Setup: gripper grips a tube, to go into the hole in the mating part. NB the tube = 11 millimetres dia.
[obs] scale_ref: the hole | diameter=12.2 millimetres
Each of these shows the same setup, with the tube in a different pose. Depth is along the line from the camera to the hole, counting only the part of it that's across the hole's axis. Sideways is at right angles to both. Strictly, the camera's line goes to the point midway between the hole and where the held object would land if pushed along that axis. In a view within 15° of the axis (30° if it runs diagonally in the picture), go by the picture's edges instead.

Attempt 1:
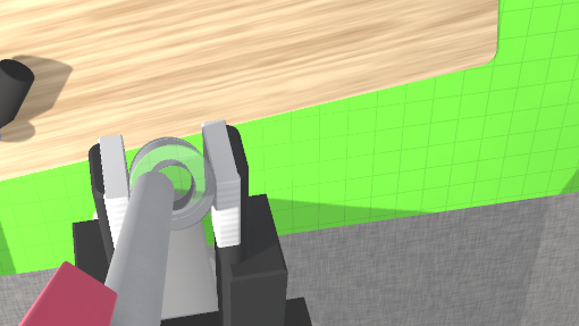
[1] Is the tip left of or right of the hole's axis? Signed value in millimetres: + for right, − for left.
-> -5.4

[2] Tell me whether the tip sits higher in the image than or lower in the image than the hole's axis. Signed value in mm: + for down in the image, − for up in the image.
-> +0.1

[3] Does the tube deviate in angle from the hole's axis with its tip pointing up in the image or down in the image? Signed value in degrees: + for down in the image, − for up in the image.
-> -7

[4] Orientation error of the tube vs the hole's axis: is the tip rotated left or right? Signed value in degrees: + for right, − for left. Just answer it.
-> +5

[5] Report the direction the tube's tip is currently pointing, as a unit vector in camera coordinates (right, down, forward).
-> [-0.01, -0.27, 0.96]

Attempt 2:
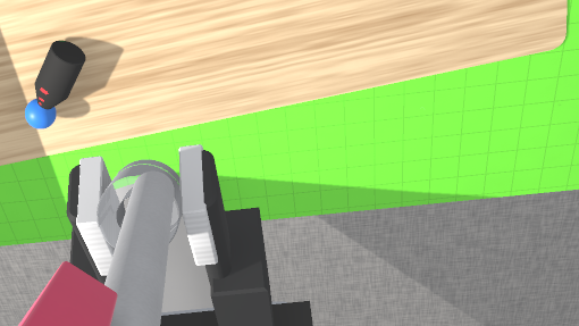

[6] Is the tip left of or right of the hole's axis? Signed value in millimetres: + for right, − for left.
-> +0.8

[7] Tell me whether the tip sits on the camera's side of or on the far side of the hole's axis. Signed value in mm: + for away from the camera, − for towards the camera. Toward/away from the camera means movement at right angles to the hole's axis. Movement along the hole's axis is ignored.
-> -11.6

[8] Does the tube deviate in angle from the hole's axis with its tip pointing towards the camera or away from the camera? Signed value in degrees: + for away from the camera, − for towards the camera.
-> 0

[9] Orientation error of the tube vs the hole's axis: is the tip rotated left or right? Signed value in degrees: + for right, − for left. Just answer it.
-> -4

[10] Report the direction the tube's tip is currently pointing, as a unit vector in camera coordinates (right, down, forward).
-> [-0.01, -0.27, 0.96]

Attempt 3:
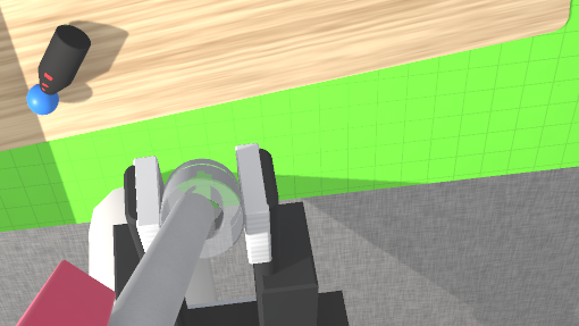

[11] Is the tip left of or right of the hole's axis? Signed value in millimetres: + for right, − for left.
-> -2.3

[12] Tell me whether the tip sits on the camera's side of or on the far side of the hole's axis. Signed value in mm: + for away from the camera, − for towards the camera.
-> -4.4

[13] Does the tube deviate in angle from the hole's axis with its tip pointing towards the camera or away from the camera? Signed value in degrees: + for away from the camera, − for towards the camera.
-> +3

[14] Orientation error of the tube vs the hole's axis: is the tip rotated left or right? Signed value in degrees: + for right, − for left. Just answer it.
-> +6

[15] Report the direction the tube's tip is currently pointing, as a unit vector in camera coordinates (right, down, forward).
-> [0.10, -0.21, 0.97]

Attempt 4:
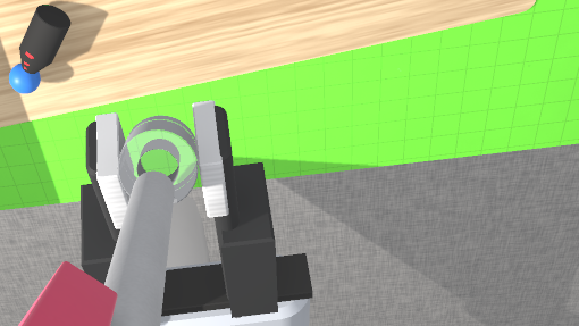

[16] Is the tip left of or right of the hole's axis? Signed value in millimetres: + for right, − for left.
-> 0.0

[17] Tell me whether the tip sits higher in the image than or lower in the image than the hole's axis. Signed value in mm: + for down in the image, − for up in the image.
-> 0.0

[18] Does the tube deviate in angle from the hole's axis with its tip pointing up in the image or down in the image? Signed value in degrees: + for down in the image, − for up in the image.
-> 0

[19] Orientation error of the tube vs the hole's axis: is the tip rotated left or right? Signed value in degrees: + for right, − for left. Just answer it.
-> 0

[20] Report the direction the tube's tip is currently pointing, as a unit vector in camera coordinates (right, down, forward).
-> [-0.01, -0.27, 0.96]

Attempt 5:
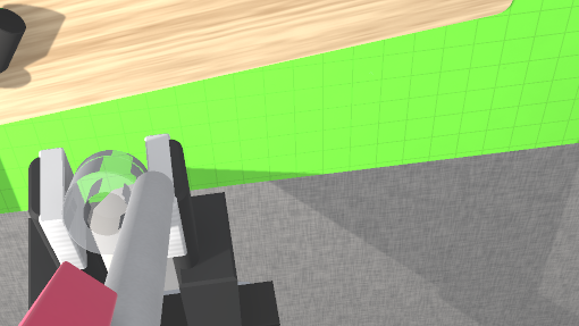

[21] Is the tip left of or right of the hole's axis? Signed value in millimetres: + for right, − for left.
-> +11.3

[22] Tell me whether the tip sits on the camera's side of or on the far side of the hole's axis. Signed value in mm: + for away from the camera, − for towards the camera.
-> -8.4

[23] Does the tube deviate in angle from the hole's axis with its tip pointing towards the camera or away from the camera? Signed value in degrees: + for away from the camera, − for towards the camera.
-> +1

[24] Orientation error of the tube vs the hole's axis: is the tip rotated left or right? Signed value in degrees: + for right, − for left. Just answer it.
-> +2

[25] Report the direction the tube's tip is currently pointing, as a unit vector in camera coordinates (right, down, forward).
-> [-0.01, -0.27, 0.96]

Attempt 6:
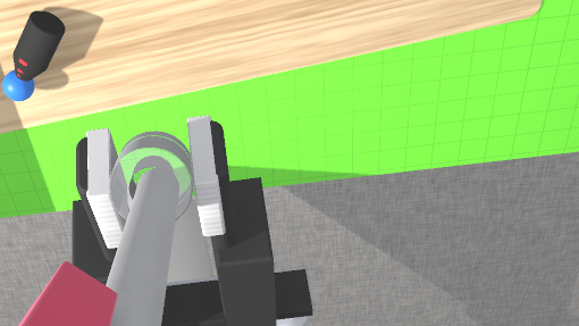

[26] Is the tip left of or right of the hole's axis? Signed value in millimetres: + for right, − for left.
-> +2.0

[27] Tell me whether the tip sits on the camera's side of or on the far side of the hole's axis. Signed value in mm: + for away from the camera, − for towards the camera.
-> -4.1

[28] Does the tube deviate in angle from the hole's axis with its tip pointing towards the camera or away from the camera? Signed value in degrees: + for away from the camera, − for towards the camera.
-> -1

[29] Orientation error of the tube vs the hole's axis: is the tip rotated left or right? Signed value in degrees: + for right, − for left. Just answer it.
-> +1

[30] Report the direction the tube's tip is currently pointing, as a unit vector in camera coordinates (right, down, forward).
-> [0.00, -0.28, 0.96]

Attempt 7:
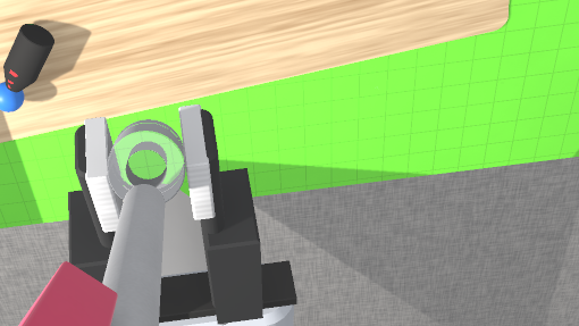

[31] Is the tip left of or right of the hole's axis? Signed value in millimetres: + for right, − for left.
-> +0.4

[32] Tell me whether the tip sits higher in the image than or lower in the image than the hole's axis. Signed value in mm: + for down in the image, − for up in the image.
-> +3.2

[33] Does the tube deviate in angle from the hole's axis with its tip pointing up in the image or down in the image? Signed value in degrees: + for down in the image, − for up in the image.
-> 0

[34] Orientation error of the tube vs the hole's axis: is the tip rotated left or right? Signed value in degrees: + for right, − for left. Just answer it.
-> 0

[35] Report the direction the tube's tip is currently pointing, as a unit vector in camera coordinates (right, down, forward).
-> [-0.04, -0.23, 0.97]

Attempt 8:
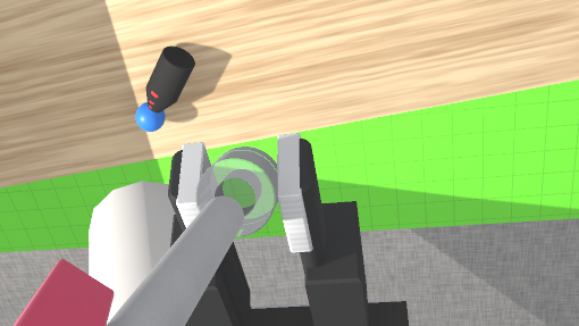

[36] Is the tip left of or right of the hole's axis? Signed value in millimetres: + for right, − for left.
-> +0.5

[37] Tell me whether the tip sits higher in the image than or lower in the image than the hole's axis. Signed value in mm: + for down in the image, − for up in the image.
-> -0.2

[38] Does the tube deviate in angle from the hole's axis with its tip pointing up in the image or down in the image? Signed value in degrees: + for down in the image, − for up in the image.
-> 0

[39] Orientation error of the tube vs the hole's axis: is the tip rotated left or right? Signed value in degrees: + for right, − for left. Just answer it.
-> 0

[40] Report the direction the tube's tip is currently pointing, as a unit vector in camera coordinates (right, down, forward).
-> [0.18, -0.20, 0.96]
